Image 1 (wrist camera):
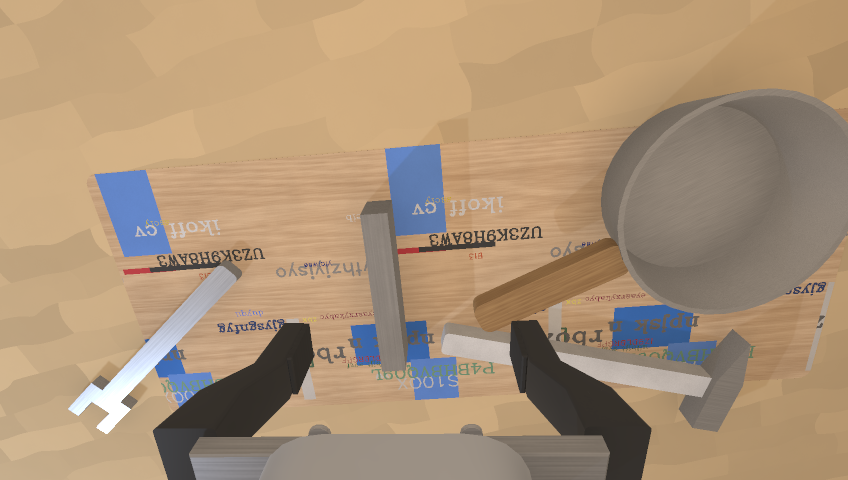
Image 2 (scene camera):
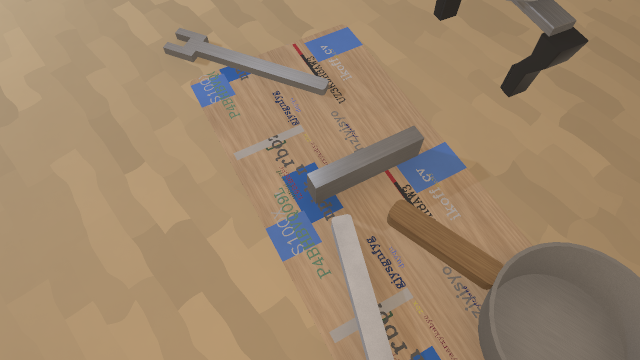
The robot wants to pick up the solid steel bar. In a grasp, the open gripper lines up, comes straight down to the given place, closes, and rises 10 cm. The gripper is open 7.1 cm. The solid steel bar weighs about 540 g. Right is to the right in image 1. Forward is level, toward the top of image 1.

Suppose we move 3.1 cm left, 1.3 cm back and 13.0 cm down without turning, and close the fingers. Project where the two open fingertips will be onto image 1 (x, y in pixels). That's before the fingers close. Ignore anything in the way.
(318, 242) and (427, 241)

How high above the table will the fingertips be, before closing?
3.7 cm

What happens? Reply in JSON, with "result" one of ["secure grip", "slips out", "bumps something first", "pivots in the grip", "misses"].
{"result": "misses"}

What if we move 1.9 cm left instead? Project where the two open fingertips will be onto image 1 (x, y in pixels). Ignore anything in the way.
(258, 339) and (455, 337)

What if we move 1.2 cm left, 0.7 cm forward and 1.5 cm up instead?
(261, 348) and (482, 346)

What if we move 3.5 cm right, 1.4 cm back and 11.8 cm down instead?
(419, 251) and (534, 249)

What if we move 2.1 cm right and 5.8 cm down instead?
(386, 271) and (533, 269)

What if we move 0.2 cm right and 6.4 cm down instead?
(348, 265) and (492, 263)

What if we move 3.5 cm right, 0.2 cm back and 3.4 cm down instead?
(413, 301) and (579, 299)

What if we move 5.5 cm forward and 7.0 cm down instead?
(340, 152) and (493, 149)

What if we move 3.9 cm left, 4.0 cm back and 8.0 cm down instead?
(286, 318) and (411, 317)
